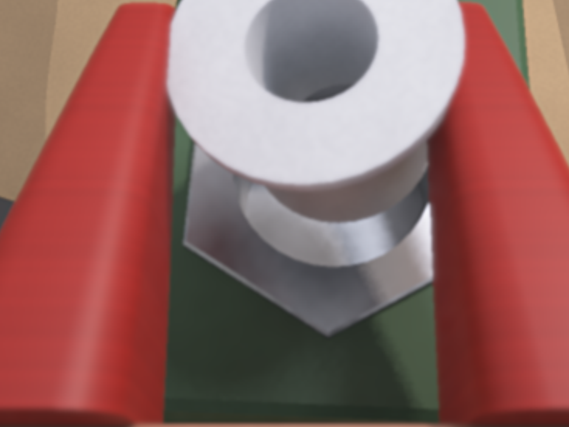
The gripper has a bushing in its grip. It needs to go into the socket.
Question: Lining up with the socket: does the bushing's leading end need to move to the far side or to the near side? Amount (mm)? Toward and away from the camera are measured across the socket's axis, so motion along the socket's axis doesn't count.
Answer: Near side, 0.3 mm

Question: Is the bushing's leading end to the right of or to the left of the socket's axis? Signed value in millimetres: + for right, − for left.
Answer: 1.1

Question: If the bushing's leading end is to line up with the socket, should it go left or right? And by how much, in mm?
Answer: Left, 1.1 mm

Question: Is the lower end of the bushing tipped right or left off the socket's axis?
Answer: Right
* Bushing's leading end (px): x=341, y=134
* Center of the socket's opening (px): x=333, y=167
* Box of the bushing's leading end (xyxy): [251, 54, 433, 222]
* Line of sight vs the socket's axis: 22°
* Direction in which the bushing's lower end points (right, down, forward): [0.17, 0.47, 0.87]
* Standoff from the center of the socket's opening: 10.4 mm
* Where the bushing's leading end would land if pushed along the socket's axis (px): x=341, y=165
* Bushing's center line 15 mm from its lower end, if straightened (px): x=341, y=81
